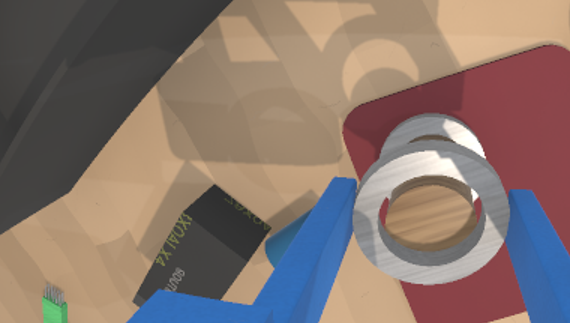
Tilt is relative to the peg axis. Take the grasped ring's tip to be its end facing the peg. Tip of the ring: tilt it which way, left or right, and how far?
4° to the right
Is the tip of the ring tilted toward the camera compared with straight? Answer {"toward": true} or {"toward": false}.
{"toward": true}
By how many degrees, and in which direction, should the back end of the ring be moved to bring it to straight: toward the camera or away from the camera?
8°, toward the camera
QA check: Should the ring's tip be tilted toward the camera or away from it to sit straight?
The tip should be tilted 8° away from the camera.
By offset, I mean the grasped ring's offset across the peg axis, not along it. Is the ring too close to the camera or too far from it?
Too close
